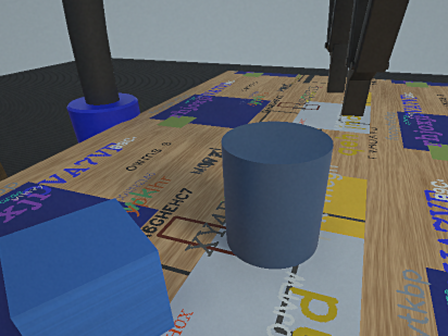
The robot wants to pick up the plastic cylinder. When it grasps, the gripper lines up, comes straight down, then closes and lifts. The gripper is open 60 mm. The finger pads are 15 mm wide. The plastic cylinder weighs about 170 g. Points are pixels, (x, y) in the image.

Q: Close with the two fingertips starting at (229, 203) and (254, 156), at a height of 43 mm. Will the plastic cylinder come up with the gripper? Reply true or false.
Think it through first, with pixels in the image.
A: Way in: clear.
The fingers overlap it by 25 mm from their tips.
Width at the pads: 55 mm
Once gripped, the pads press on it about 25° from head-on.
Weight: about 170 g
Center of mass: (274, 192), 19 mm horizontally from the middle of where it's gripped
The pads can hold that.
Answer: true
